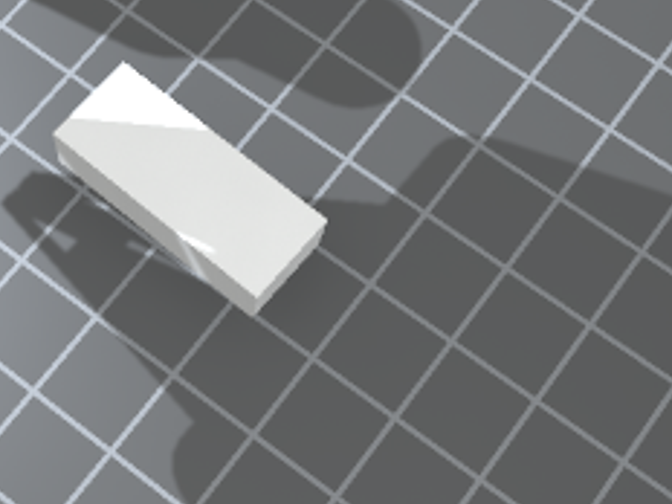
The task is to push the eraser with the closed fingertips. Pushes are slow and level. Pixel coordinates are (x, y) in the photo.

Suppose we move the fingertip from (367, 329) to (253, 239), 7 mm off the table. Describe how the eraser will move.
It slides along with almost no turn.
